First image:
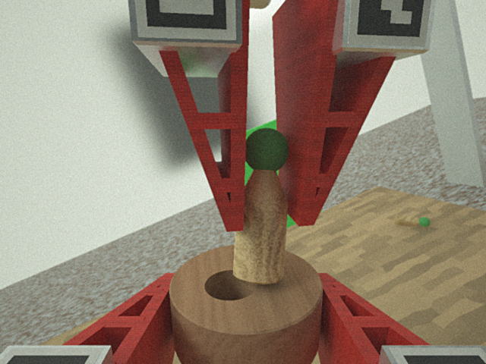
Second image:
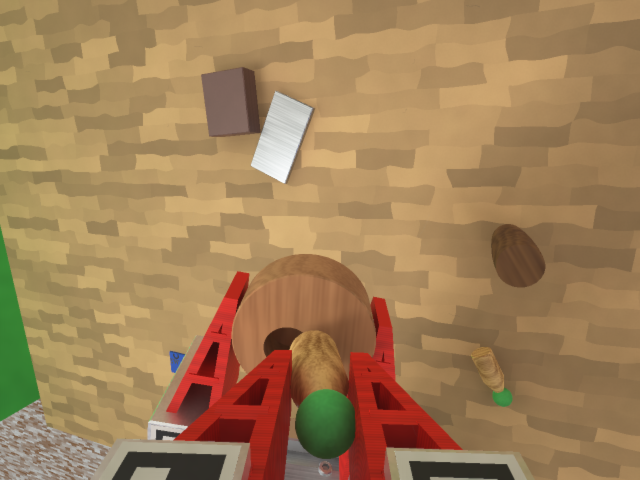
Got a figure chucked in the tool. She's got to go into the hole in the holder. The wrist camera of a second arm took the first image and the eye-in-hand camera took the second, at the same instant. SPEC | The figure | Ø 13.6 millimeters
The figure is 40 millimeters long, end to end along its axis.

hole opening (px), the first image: [230, 284]
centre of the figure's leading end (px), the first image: [257, 275]
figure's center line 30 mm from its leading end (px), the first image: [265, 164]
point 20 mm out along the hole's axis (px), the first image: [229, 213]
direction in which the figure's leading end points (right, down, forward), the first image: [-0.06, 1.00, 0.01]
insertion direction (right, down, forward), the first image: [0.01, 0.97, 0.25]
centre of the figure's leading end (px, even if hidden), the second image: [313, 352]
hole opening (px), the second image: [287, 348]
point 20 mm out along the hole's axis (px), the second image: [278, 398]
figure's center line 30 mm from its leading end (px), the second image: [324, 411]
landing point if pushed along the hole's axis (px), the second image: [313, 349]
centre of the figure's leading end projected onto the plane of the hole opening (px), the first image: [257, 281]

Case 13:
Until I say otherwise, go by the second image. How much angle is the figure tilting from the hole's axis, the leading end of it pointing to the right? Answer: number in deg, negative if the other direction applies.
-5

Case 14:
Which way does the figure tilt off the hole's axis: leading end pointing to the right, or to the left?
left

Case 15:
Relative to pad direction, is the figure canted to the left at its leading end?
yes

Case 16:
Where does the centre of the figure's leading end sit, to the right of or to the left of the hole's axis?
right

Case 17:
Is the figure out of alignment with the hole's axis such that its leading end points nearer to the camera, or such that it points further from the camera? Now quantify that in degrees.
further, 13°
